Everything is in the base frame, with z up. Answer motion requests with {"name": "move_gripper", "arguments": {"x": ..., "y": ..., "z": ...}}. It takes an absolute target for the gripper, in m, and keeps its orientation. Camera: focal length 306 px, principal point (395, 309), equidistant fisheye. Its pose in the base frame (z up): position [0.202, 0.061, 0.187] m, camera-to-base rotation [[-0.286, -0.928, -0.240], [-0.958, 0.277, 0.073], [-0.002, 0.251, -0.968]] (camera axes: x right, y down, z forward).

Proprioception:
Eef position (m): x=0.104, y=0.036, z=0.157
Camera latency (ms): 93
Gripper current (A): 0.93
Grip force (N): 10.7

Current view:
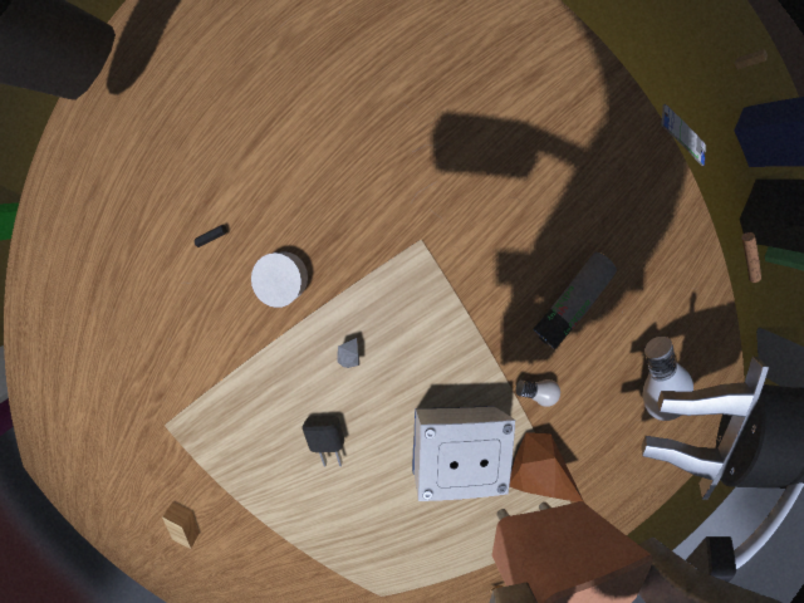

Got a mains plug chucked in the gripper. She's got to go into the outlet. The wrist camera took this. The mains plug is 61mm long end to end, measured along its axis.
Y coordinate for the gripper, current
0.036

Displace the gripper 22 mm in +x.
{"name": "move_gripper", "arguments": {"x": 0.126, "y": 0.036, "z": 0.157}}

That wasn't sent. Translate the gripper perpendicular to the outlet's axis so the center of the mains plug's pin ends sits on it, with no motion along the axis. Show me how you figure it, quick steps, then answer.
Now at x=0.104, y=0.036, z=0.157
Move by x=-0.002, y=0.008, z=0.002
x: 0.104 - 0.002 = 0.102
y: 0.036 + 0.008 = 0.044
z: 0.157 + 0.002 = 0.159
Answer: {"name": "move_gripper", "arguments": {"x": 0.102, "y": 0.044, "z": 0.159}}
